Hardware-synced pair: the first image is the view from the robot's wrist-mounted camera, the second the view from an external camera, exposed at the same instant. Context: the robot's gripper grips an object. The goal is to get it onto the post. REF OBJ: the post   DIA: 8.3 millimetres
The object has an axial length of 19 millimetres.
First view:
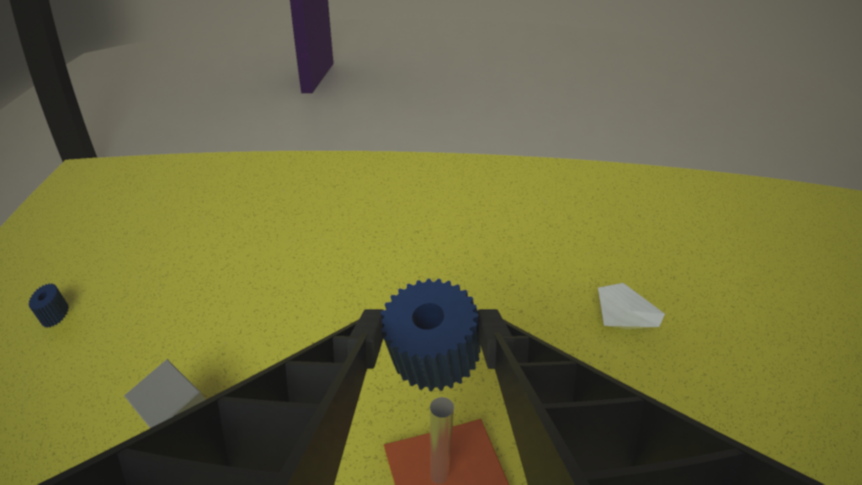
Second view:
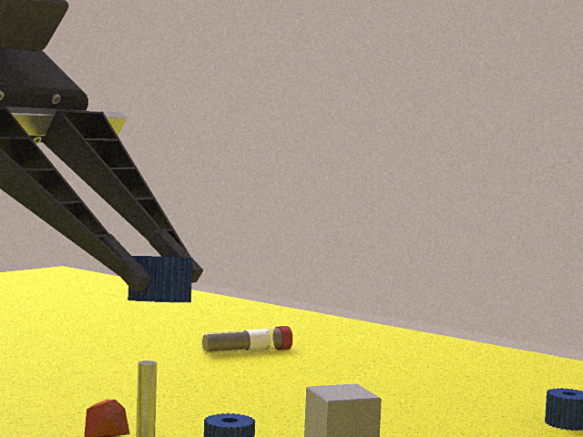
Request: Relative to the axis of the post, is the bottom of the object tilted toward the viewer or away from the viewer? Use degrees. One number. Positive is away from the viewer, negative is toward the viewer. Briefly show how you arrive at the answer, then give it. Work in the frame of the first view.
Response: Bottom at (436, 352)
10 mm back along its center line: (432, 334)
If it were straight, that would be at (436, 331)
The difference has a component of 2.5 px toward the viewer
At about 2.71 px/mm, that's 2.5 / 2.71 = 0.9 mm
Its upper end leans asin(0.9 / 10) = 5° that way, so its bottom points away from the viewer
So: 5
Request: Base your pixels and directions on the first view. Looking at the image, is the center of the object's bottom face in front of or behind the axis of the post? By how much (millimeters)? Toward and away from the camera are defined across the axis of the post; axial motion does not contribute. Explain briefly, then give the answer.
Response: The first view: bottom at (436, 352), post at (441, 407)
The second view: bottom at (159, 301), post at (147, 362)
Let g be the gap along the axis, d the offset away from the first view's camera, and s the offset to the right in the first view
s ≈ -2.3 mm
In the first view it looks 16.7 mm out along the axis: 0.5 g + 0.87 d + 0.01 s = 16.7
In the second view it looks 26.0 mm out along the axis: 0.97 g - 0.16 d - 0.17 s = 26.0
Solving: g = 27.0 mm, d = 3.7 mm
So: Behind, 3.7 mm
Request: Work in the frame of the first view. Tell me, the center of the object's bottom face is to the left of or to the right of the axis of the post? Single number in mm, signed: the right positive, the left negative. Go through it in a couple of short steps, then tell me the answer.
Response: Bottom at (436, 352), post at (441, 407)
Gap along the axis ≈ 27.0 mm
Pushed straight on, it lands at (435, 397)
Its miss has a component of 6.7 px to the left
Scale that way ≈ 2.91 px/mm
Offset = 6.7 / 2.91 = 2.3 mm
So: -2.3
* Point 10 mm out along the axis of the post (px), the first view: (442, 392)
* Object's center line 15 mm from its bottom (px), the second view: (161, 266)
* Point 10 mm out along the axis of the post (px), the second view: (148, 339)
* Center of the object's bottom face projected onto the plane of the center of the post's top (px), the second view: (157, 363)
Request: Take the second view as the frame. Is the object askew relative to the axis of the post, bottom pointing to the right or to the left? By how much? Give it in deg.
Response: Left, 1°
